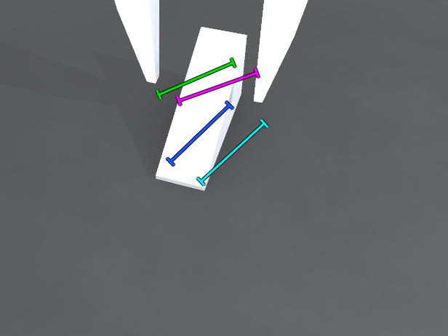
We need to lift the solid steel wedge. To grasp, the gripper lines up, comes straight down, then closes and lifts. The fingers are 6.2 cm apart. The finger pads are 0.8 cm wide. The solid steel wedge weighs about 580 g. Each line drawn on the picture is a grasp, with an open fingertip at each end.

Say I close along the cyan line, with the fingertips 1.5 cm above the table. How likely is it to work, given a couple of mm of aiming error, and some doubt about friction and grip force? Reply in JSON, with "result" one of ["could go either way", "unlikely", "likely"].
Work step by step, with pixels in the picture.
Open fingertips: (200, 181) and (264, 123)
Way in: clear.
Between the pads: nothing. They close 0.7 cm to the side of it.
Answer: {"result": "unlikely"}
